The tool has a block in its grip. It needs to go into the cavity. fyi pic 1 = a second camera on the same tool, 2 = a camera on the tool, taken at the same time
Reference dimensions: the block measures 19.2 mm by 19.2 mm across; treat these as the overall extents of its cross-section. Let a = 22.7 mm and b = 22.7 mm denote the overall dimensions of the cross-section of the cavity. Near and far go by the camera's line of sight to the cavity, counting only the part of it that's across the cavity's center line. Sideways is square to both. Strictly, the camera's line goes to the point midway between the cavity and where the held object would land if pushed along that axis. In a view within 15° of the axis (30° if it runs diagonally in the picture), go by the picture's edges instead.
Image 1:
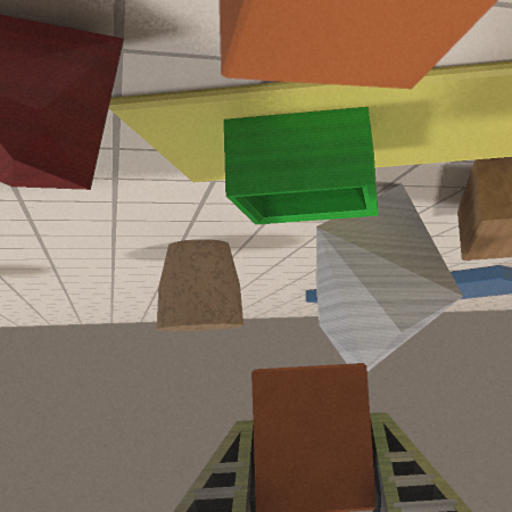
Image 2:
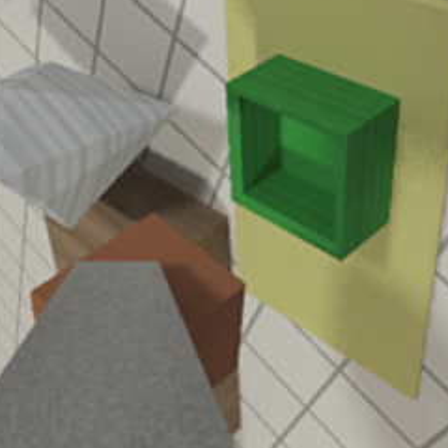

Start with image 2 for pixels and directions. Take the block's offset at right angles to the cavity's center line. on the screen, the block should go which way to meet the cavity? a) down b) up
b

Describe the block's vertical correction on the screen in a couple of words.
Move it up

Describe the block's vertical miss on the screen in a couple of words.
Too far down

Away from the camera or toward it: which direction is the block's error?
Toward the camera.

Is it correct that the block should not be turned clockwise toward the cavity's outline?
Yes
